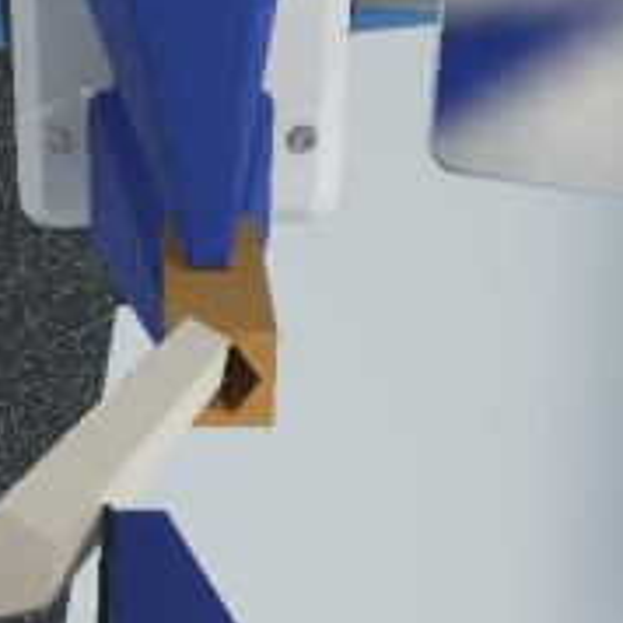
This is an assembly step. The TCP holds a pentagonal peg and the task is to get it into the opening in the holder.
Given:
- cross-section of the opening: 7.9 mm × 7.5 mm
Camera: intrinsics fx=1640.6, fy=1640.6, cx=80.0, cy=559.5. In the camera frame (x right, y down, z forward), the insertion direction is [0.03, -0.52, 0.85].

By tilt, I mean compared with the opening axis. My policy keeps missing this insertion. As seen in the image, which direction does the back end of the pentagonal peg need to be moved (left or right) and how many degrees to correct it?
Right, 10.9 degrees
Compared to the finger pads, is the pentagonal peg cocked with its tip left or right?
Right
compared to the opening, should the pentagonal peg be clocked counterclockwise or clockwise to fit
clockwise
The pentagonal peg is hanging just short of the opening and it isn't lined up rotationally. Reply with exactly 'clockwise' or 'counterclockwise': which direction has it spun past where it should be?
counterclockwise
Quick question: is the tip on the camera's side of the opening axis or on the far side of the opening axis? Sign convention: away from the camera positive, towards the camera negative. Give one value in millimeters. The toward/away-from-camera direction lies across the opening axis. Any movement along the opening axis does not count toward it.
-5.1
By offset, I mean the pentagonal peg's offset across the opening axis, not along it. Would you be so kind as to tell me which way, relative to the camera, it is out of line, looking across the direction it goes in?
Toward the camera
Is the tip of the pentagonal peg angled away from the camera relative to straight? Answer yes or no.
yes
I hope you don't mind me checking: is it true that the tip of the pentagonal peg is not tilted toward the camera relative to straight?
Yes
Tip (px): (194, 355)
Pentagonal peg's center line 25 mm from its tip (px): (141, 413)
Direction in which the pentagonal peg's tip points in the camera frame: [0.24, -0.31, 0.92]
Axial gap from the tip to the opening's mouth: 4.3 mm
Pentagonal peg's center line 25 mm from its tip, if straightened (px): (203, 475)
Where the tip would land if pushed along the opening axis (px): (192, 337)
